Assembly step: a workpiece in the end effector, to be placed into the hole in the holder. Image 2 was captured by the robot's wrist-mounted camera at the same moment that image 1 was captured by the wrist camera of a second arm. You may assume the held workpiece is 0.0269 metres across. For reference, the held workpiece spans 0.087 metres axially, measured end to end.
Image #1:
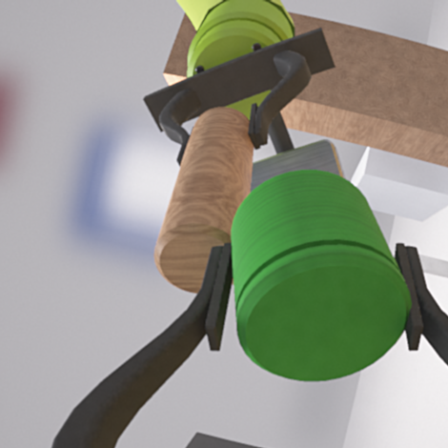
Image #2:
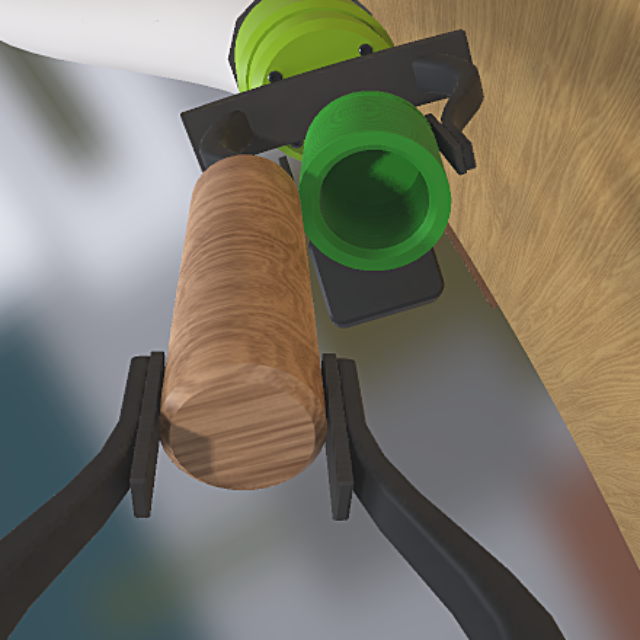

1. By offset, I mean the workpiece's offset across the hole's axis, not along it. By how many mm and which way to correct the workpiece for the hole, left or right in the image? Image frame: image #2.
32.2 mm right
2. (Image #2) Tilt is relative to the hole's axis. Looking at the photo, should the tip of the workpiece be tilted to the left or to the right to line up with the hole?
To the right.
